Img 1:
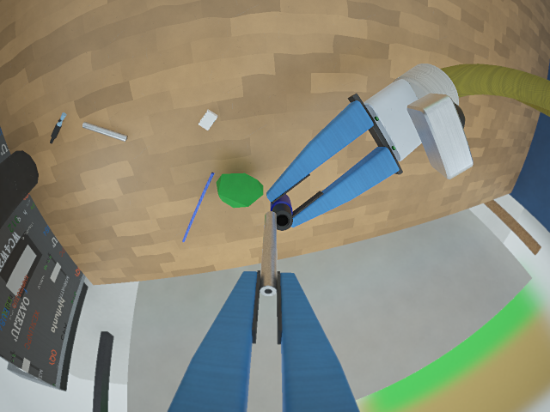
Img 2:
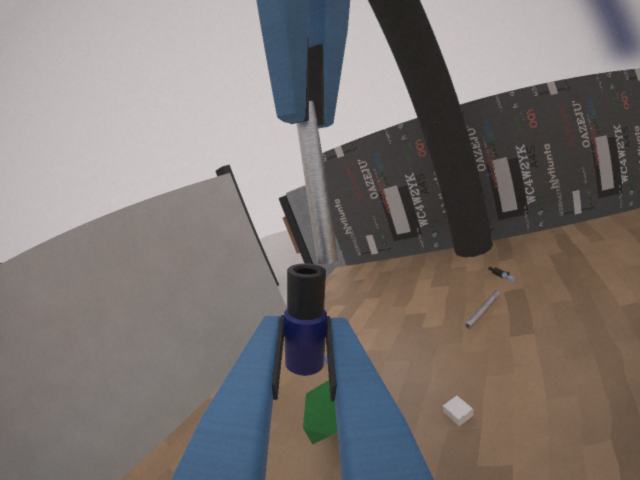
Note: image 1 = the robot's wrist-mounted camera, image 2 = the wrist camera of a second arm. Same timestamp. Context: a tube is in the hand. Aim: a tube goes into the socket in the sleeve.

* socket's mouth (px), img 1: (282, 221)
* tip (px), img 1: (270, 216)
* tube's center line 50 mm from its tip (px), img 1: (269, 259)
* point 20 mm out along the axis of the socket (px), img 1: (283, 230)
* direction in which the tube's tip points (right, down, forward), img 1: [0.00, -0.52, 0.86]
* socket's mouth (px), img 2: (306, 269)
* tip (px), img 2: (327, 261)
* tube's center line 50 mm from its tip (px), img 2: (311, 154)
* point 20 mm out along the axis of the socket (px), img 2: (307, 226)
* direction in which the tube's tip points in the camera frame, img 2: [0.15, 0.98, 0.10]
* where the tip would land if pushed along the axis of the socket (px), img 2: (327, 266)
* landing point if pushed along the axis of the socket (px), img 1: (270, 215)

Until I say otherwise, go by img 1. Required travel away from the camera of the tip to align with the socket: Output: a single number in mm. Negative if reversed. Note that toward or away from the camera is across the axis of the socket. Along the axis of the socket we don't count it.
+5.4

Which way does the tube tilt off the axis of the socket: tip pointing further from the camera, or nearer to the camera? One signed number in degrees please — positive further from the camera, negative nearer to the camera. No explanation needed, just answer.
-14

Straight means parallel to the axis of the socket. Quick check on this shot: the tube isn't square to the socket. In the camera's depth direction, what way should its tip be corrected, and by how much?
Away from the camera, 14°

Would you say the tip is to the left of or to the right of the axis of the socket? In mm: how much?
left, 9.3 mm

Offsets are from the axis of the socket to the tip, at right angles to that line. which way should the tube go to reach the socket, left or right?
right

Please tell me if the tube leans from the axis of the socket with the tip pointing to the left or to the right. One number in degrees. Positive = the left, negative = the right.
-1

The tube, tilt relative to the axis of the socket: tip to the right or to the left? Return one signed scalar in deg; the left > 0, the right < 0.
-1

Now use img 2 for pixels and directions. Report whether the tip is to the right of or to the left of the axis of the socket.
right

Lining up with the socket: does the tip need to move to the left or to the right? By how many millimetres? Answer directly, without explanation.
left, 9.5 mm
